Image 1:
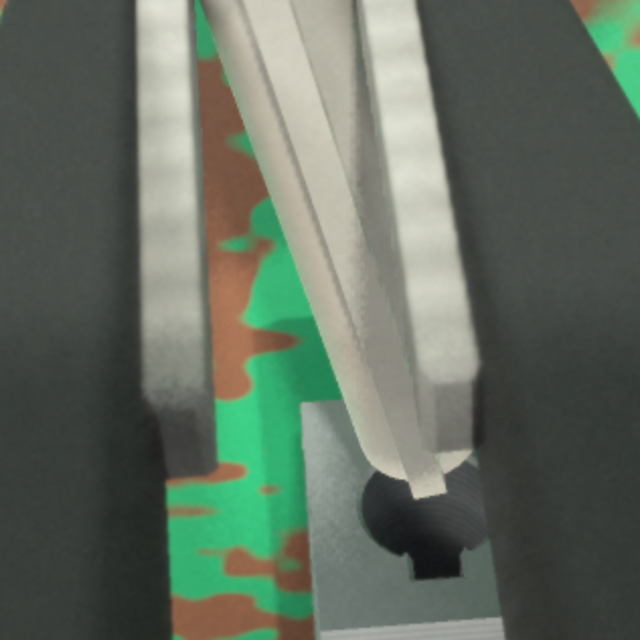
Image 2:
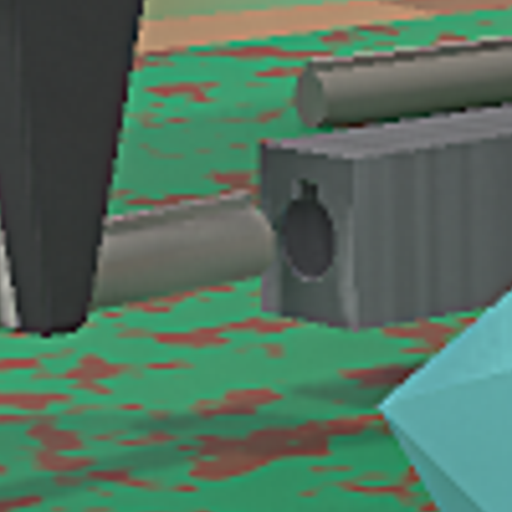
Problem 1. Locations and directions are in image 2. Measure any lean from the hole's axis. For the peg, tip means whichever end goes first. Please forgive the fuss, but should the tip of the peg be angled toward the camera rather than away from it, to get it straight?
Yes
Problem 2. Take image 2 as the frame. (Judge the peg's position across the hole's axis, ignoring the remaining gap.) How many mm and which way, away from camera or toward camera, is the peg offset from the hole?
0.6 mm toward the camera.
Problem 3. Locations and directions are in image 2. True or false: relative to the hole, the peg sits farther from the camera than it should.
False
